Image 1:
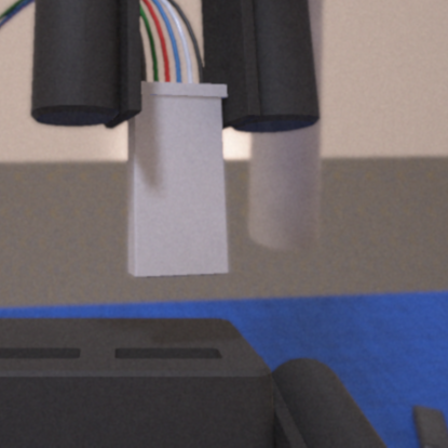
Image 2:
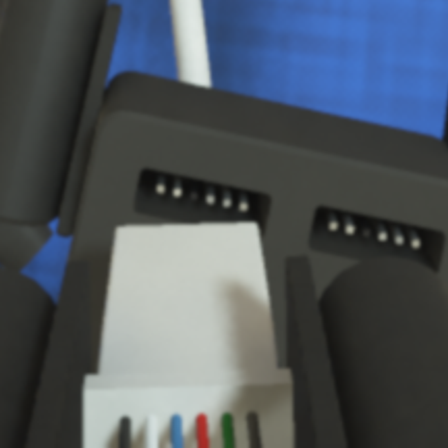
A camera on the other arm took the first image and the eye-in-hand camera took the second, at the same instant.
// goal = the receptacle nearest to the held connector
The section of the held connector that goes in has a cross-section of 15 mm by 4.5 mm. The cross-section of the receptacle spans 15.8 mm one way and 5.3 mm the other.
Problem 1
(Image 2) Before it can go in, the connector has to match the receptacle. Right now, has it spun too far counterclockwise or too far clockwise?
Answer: counterclockwise
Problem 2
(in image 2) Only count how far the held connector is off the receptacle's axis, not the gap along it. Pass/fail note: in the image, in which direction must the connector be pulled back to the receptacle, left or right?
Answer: Right
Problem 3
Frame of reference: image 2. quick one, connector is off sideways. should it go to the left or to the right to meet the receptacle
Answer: to the right
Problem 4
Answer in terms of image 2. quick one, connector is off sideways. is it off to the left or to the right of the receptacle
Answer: to the left
